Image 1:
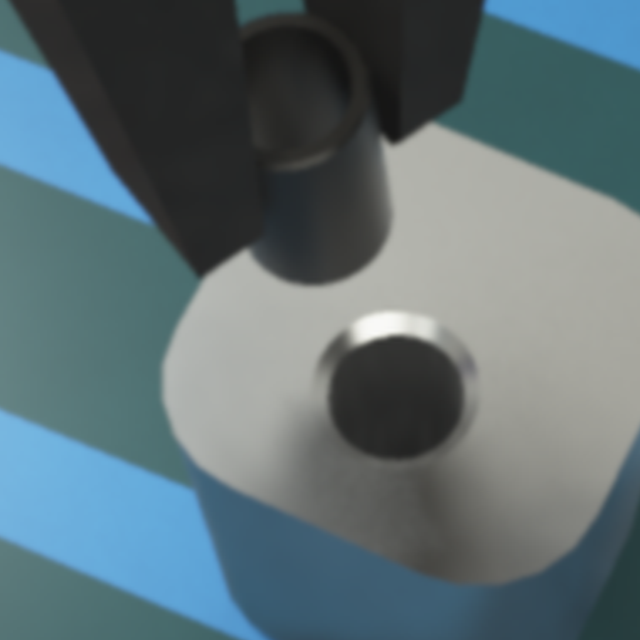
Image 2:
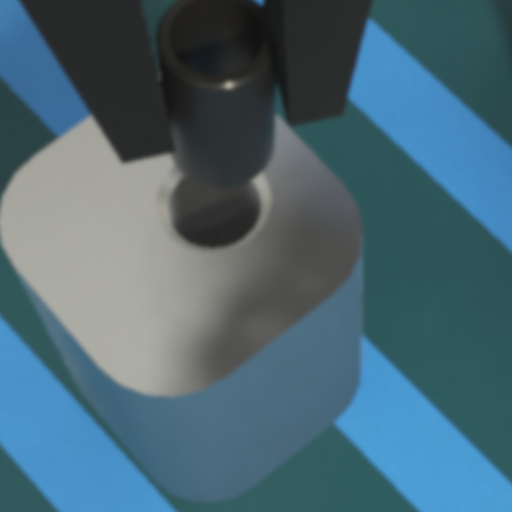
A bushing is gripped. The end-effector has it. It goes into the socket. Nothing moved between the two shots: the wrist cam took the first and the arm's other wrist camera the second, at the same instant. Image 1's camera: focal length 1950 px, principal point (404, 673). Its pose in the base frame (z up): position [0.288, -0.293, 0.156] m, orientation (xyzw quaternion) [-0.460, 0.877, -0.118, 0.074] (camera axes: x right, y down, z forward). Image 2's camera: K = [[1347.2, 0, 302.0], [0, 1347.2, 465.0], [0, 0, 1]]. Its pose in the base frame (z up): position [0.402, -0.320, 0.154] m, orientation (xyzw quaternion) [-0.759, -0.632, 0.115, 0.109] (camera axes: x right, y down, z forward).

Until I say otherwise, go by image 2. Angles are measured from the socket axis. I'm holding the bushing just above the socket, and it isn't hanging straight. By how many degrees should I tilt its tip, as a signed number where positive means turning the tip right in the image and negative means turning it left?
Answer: 4°
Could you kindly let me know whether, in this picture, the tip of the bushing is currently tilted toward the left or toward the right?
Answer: The tip is tilted toward the left.
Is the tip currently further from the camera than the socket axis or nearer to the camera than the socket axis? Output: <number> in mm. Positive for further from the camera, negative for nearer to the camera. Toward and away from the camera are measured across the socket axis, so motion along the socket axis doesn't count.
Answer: -4.9
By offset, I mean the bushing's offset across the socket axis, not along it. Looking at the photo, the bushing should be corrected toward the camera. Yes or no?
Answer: No
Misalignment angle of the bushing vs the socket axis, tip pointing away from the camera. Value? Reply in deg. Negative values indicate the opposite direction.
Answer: 0
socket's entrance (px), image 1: (395, 390)
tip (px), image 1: (316, 214)
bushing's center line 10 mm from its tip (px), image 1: (294, 129)
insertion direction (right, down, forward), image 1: [0.02, 0.28, 0.96]
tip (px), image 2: (221, 140)
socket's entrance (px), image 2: (213, 201)
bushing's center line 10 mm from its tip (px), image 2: (218, 69)
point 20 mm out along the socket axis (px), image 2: (190, 84)
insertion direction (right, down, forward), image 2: [0.04, 0.31, 0.95]
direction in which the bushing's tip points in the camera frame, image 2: [-0.03, 0.33, 0.94]
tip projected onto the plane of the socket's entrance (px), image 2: (239, 241)
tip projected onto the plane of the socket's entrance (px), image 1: (333, 349)
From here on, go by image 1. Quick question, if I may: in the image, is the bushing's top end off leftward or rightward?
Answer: It is off 3° leftward.
